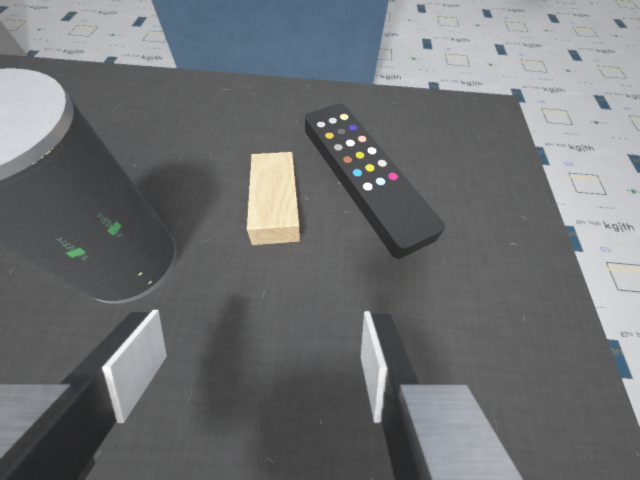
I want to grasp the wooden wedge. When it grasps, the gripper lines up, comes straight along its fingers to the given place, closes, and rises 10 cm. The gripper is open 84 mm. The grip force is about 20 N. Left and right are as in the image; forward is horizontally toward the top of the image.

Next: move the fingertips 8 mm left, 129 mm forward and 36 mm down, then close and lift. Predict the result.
The fingers miss it, and close on air.

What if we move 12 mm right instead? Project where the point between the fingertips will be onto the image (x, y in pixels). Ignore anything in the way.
(292, 334)

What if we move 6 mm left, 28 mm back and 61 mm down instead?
(261, 413)
